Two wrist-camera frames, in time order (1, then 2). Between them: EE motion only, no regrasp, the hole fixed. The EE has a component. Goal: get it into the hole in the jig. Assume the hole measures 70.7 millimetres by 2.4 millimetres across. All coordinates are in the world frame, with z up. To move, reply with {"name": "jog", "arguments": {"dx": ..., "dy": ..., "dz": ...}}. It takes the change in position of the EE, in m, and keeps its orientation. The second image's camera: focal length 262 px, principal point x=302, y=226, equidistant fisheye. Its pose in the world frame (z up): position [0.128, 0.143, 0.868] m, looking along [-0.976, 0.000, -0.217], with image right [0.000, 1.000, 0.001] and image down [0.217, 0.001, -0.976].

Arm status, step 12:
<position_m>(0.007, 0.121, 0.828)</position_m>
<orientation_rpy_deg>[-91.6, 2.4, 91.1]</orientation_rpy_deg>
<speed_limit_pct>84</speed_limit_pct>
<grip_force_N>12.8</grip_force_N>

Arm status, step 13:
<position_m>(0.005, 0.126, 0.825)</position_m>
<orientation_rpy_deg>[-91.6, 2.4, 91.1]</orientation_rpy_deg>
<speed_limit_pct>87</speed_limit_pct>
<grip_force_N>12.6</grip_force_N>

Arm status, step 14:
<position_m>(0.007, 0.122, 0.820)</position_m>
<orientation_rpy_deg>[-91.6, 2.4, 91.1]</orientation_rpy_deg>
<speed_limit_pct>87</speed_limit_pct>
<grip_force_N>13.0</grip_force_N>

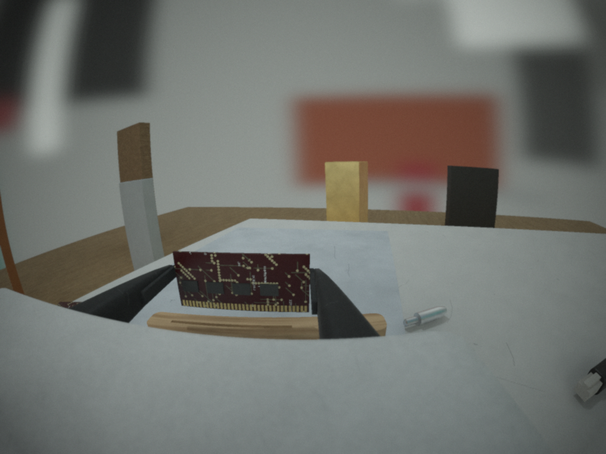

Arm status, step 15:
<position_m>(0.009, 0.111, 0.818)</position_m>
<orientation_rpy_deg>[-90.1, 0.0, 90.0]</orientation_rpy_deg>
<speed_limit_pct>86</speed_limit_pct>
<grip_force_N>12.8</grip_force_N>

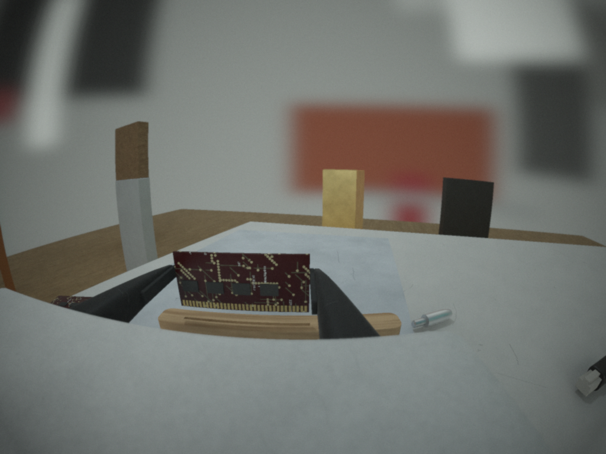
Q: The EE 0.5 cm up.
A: {"name": "jog", "arguments": {"dx": 0.000, "dy": 0.000, "dz": 0.005}}
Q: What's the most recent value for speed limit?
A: 86%
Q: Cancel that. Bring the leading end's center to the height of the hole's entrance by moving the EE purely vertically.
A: {"name": "jog", "arguments": {"dx": 0.000, "dy": 0.000, "dz": -0.008}}
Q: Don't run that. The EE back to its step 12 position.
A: {"name": "jog", "arguments": {"dx": -0.002, "dy": 0.010, "dz": 0.010}}
